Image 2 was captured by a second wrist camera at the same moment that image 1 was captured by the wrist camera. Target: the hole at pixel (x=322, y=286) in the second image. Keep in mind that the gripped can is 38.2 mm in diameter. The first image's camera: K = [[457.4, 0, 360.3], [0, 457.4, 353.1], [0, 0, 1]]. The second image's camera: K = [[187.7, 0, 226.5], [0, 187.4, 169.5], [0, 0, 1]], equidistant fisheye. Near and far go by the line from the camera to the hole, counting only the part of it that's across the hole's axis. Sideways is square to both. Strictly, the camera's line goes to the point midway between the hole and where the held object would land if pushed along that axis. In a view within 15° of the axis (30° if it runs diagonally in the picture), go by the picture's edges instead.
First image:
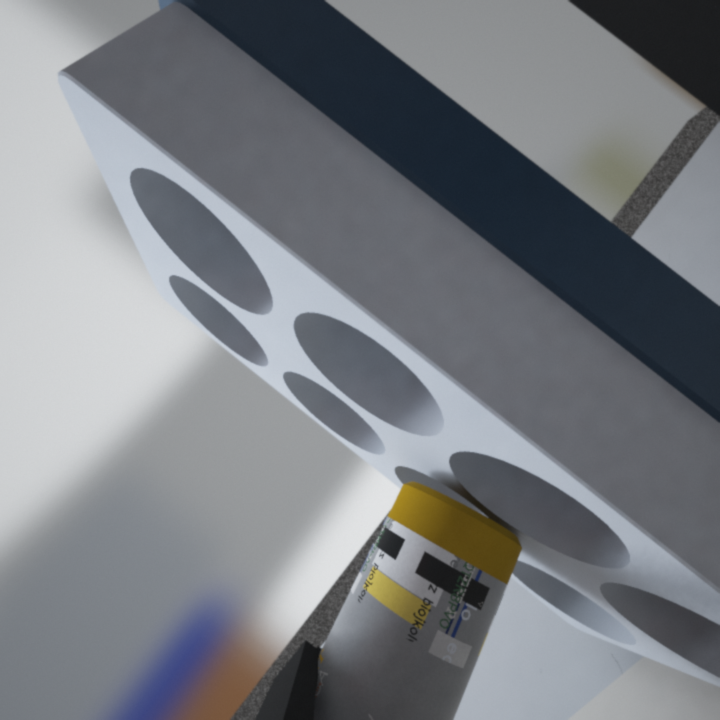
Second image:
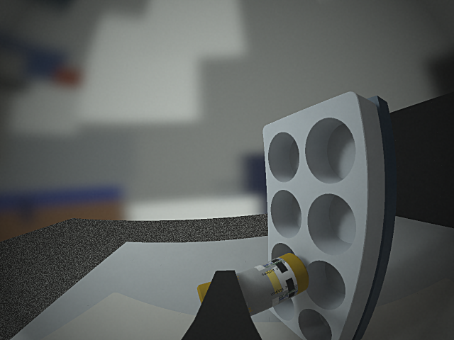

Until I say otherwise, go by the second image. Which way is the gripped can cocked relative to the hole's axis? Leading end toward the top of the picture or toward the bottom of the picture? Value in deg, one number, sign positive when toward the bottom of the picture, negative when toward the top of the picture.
-2

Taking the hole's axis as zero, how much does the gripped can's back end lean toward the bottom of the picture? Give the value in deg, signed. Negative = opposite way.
+2

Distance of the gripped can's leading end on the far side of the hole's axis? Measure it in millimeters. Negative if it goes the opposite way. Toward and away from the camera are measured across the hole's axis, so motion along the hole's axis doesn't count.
+17.9

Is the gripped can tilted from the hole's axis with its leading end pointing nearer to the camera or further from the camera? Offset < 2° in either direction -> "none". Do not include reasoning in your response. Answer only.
nearer
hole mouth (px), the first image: (529, 509)
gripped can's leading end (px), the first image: (462, 509)
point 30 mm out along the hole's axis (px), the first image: (468, 623)
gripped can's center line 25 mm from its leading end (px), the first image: (426, 589)
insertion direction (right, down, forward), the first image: [0.59, -0.72, 0.36]
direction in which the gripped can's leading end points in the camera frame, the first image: [0.47, -0.84, 0.26]
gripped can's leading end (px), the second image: (297, 271)
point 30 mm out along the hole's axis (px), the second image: (294, 302)
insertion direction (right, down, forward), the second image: [0.93, -0.05, 0.37]
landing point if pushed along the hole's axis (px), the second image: (300, 269)
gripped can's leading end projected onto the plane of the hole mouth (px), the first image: (468, 499)

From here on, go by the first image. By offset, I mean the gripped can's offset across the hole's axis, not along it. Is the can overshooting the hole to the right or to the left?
left

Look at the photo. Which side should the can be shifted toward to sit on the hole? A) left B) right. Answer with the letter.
B
